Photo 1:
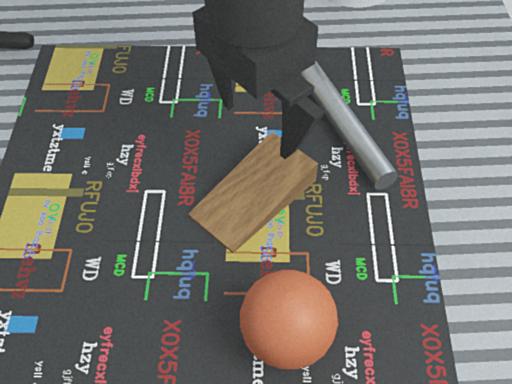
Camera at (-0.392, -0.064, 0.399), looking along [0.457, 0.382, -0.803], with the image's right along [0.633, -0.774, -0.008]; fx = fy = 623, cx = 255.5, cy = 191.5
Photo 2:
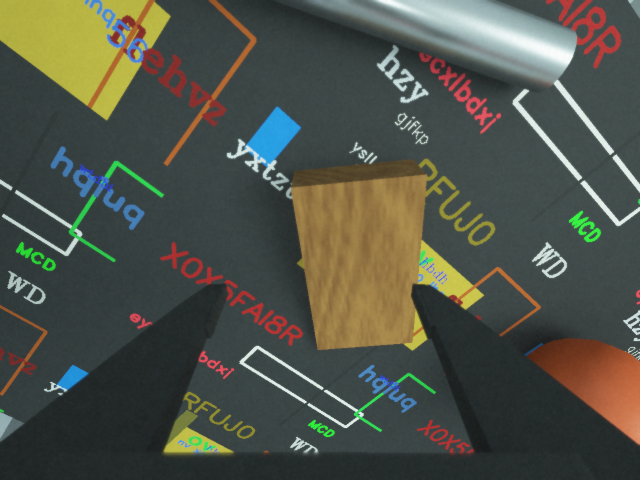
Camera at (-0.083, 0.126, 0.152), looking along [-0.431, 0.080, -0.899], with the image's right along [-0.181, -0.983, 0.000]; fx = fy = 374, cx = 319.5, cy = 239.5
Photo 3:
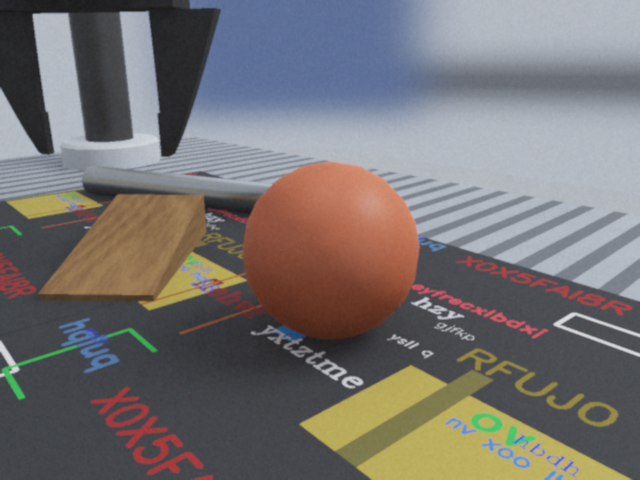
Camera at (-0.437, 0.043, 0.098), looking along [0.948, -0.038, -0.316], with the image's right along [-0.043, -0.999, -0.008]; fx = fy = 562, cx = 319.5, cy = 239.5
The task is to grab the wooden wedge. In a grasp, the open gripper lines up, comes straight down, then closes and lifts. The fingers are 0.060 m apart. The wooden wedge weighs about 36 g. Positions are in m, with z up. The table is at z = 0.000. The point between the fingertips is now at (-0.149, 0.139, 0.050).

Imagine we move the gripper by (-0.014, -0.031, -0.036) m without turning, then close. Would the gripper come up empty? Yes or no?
Yes

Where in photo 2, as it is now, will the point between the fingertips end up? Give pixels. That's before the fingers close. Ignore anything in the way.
(396, 258)

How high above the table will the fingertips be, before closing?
0.014 m

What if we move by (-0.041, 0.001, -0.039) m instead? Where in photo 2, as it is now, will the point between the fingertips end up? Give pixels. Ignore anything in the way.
(332, 315)

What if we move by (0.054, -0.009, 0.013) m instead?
(313, 123)
